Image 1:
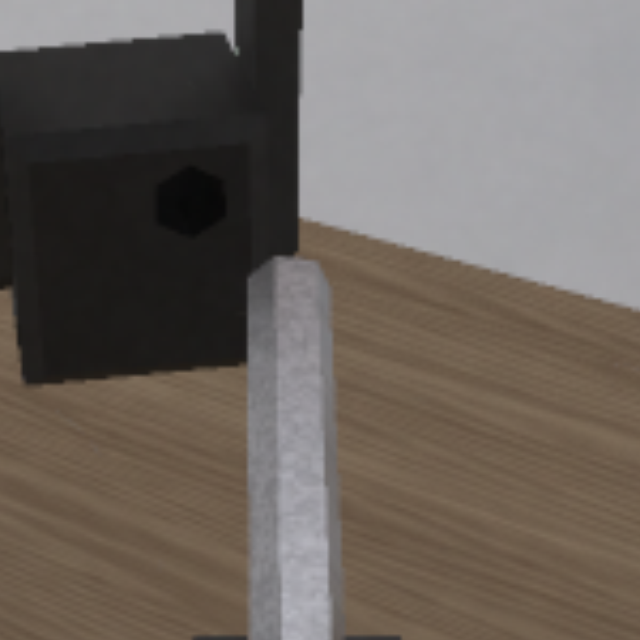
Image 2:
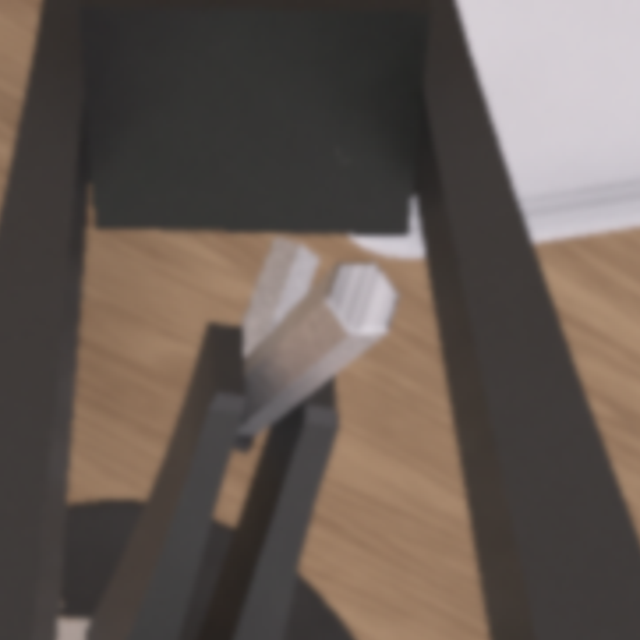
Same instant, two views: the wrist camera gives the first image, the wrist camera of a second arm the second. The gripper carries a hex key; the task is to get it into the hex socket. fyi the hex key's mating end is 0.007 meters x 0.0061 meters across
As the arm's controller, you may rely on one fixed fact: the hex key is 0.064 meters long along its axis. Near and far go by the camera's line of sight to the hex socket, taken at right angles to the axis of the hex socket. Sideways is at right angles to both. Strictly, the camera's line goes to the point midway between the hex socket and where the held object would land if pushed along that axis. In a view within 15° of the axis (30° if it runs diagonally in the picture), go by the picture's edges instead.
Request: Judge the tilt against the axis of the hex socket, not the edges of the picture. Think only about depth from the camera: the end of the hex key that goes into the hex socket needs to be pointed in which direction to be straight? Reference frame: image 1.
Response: Away from the camera
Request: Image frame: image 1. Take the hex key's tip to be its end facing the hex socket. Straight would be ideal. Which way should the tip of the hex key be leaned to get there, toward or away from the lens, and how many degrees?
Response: Away from the lens, 18°
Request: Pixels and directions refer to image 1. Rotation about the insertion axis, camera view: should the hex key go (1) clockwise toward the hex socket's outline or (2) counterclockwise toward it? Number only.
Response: 1
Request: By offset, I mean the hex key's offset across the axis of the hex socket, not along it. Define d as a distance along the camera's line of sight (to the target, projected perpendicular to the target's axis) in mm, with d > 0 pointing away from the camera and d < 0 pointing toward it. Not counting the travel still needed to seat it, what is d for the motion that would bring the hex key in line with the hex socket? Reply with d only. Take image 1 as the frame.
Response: -2
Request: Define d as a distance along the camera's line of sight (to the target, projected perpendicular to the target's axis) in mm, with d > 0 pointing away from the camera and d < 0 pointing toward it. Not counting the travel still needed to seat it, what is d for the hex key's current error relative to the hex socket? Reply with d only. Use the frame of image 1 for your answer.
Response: 2
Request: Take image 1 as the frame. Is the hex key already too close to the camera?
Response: No
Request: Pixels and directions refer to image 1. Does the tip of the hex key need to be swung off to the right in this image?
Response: No.
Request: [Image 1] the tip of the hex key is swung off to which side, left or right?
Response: right
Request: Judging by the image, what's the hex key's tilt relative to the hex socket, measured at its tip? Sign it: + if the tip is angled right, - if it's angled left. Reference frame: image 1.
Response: 17°
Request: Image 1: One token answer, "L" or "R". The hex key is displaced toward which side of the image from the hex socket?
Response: R
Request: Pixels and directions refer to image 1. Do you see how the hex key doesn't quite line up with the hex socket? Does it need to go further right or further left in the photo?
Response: It needs to go further left.
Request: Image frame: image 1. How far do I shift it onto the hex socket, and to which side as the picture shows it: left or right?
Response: 5 mm to the left
